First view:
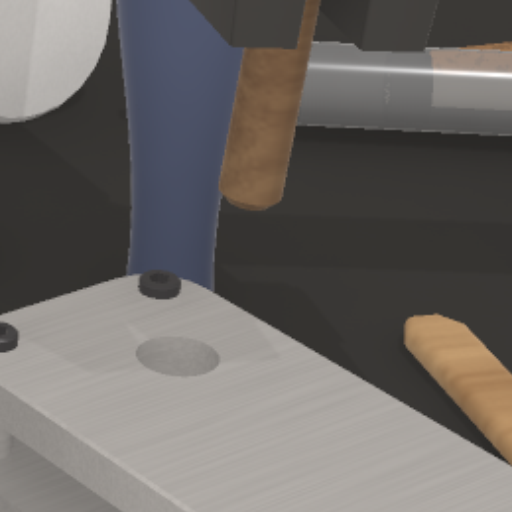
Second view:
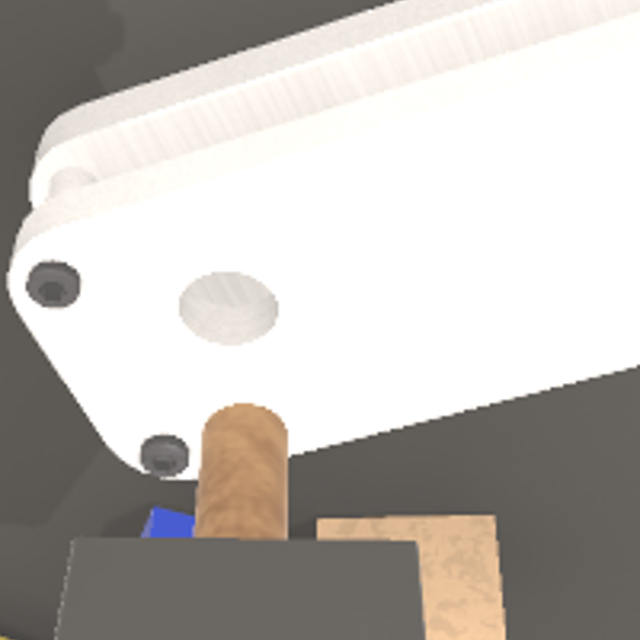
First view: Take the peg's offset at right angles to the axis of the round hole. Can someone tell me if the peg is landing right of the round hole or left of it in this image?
It's landing right of it.
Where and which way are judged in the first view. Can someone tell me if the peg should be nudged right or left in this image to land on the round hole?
It should be nudged left.
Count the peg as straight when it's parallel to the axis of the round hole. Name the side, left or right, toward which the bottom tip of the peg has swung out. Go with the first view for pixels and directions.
left
